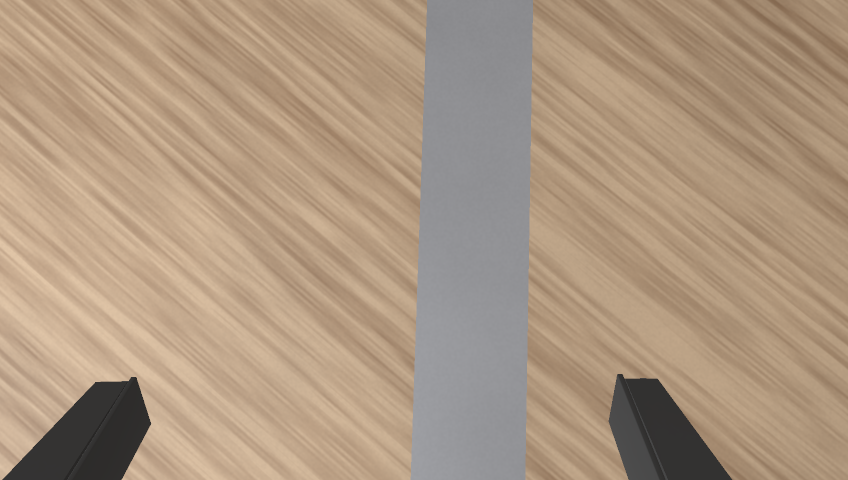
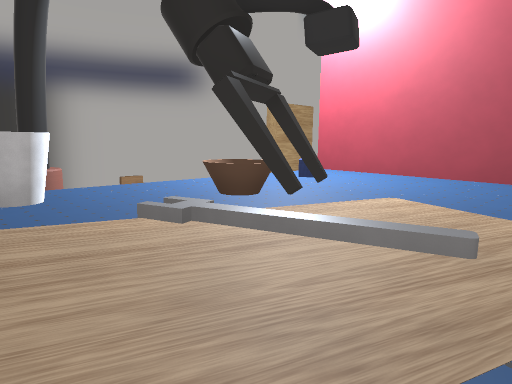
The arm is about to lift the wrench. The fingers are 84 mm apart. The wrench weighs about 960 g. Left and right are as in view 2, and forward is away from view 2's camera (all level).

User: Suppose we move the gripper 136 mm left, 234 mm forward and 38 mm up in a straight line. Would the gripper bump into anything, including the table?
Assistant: No.
